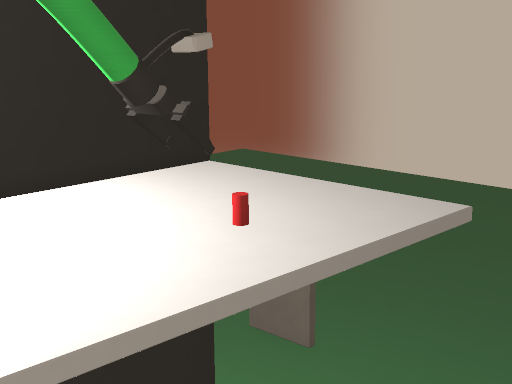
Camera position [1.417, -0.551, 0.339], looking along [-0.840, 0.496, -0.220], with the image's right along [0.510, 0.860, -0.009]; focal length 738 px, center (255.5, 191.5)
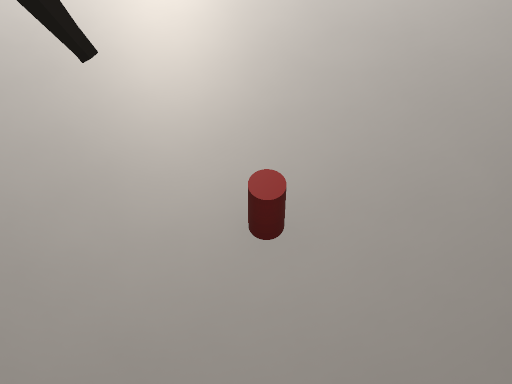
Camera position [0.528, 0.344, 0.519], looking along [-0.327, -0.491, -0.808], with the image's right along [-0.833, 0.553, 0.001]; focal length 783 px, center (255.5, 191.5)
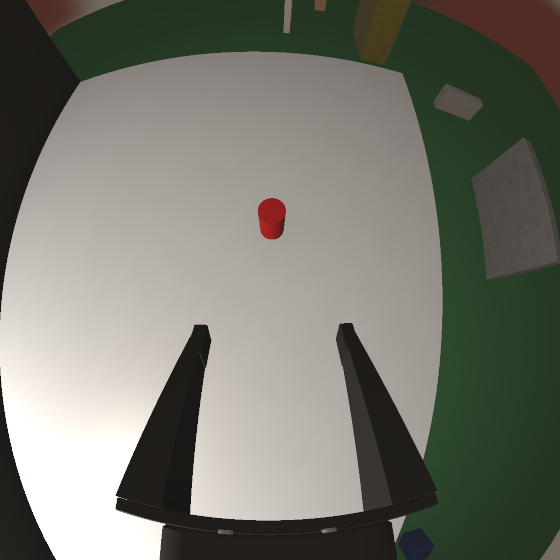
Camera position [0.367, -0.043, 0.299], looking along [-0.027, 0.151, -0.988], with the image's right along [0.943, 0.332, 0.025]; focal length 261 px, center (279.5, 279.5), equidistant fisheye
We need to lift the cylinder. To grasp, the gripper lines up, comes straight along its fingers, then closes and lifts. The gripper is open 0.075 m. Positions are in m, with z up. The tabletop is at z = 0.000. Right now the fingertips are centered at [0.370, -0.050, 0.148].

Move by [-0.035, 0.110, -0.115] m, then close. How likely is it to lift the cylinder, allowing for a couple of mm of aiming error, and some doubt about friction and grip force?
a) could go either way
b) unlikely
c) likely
c

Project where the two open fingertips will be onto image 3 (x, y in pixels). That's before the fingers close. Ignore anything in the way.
[242, 219] and [310, 219]

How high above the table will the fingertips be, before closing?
0.033 m
